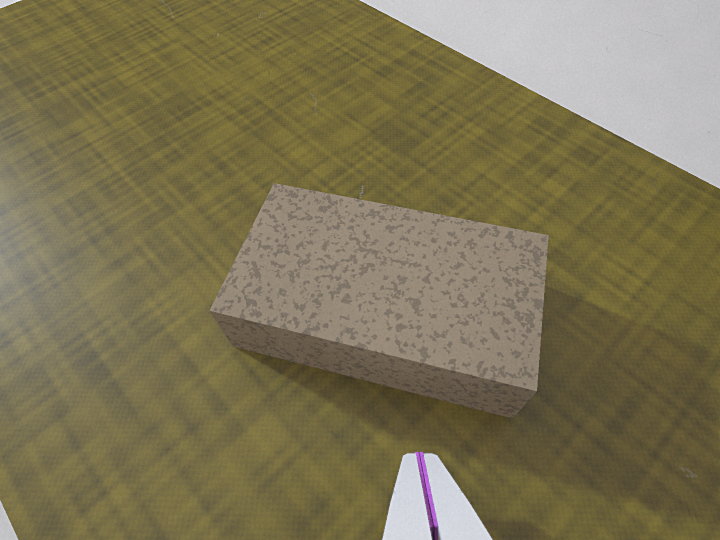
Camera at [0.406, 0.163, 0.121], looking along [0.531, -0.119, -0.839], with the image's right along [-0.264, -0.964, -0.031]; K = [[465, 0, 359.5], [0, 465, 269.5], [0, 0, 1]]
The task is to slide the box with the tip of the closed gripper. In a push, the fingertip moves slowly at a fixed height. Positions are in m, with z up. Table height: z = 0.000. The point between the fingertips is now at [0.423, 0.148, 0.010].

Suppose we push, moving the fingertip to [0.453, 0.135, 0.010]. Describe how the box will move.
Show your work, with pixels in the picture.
The push goes from [419, 460] to [430, 331].
In the picture, it goes mostly up.
The center of mass is at [384, 292].
The push's line passes right of the center of mass.
Pushing up, right of the center of mass, turns it counterclockwise.
Answer: It slides, and turns counterclockwise by about 15° (seen from above).

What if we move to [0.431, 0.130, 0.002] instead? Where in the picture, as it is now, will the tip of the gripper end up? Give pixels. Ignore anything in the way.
[475, 413]

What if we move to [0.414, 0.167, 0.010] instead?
[350, 532]

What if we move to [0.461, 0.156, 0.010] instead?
[344, 323]

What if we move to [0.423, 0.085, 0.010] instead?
[669, 385]
